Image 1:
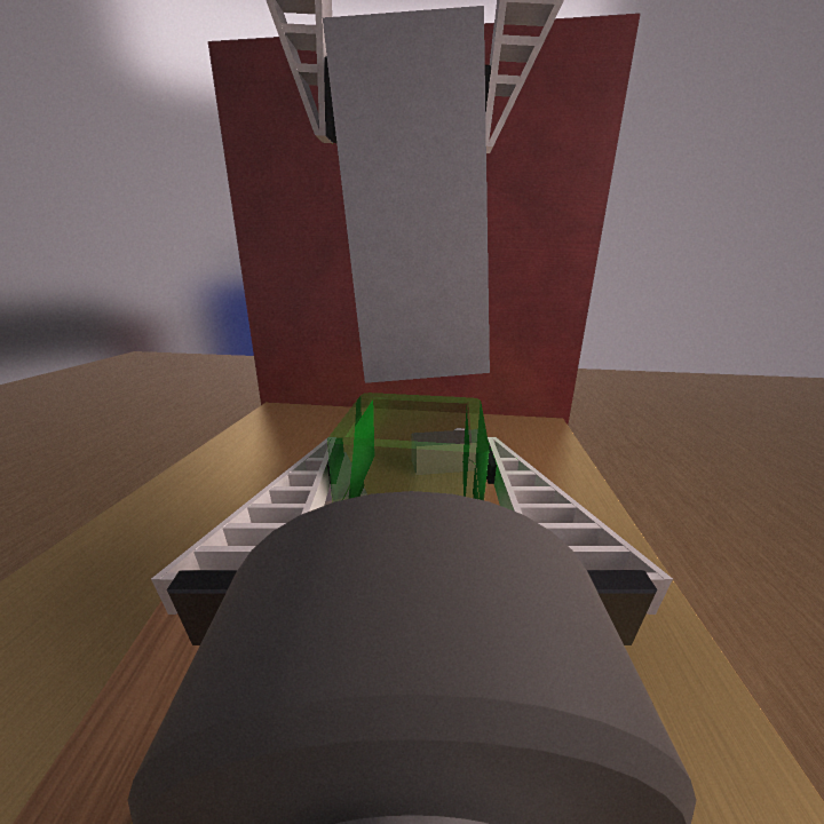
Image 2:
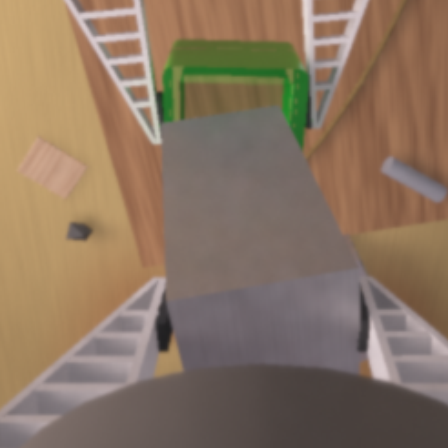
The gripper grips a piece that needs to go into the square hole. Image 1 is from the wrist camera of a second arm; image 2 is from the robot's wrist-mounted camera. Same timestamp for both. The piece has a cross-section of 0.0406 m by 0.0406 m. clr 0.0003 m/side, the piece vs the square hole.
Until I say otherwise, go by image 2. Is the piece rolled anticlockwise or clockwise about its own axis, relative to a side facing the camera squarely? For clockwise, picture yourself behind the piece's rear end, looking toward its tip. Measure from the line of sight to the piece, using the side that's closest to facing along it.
clockwise
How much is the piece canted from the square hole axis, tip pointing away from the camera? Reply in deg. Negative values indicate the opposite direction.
-4
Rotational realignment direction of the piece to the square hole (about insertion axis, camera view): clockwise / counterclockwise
clockwise
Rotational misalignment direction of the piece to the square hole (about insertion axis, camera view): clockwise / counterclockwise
counterclockwise
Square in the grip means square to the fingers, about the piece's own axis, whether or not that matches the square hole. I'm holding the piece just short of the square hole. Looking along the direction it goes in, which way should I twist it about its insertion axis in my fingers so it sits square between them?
Clockwise
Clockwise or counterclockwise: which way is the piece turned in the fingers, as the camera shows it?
counterclockwise
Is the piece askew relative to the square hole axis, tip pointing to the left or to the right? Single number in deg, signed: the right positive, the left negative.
-5
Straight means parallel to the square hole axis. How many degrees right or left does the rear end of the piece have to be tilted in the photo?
5° left.
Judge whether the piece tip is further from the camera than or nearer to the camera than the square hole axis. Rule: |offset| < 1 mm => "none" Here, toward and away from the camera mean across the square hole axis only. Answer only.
further
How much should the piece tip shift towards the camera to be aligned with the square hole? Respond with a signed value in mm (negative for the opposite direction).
+3.9
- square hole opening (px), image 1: (414,417)
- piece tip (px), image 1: (423,367)
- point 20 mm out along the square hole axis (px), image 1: (415,366)
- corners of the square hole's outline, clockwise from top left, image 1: (373,397), (466,402), (469,443), (347,436)
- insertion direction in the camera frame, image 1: [-0.01, 0.93, 0.36]
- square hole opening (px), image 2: (234,137)
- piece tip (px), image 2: (227,167)
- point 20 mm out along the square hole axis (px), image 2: (236,157)
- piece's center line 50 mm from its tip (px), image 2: (246,245)
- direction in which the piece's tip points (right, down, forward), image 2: [-0.14, -0.54, 0.83]
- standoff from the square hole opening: 18.9 mm
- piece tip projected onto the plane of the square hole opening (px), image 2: (227,147)
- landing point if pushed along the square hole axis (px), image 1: (422,413)
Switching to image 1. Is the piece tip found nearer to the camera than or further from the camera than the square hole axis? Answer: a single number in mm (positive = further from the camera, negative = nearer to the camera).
+3.8
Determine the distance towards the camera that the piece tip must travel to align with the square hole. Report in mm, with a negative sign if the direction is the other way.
+3.8
